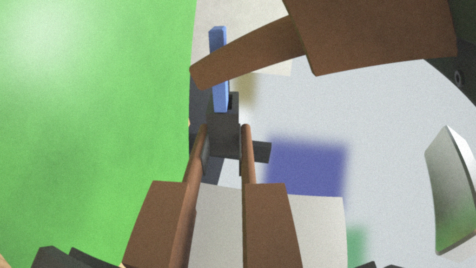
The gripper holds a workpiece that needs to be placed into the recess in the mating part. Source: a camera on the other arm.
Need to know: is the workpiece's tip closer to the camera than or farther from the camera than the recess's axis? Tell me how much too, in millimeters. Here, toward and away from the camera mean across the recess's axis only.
7 mm closer
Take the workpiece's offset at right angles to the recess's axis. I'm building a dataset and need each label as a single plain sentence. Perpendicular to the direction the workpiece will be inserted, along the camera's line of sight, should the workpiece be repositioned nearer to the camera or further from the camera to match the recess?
It should be repositioned further from the camera.
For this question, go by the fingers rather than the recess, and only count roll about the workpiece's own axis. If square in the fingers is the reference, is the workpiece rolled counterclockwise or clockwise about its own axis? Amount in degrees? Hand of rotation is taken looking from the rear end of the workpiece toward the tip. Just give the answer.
31° counterclockwise
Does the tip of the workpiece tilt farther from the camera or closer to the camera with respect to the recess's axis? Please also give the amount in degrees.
0°
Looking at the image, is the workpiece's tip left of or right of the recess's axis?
Left
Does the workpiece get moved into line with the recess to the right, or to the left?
right
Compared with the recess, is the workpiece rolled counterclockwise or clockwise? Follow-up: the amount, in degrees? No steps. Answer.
2° clockwise
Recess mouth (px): x=223, y=101
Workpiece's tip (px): x=221, y=106
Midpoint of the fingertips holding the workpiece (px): x=213, y=69
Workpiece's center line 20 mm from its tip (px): x=220, y=75
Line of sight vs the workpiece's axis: 58°
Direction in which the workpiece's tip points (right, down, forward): [0.00, 0.75, 0.66]
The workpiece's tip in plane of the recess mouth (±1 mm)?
Yes
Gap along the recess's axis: 1 mm
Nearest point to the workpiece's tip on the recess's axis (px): x=223, y=100
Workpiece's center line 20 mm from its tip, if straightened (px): x=220, y=75
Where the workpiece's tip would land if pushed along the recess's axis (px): x=221, y=107
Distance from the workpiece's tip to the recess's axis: 7 mm
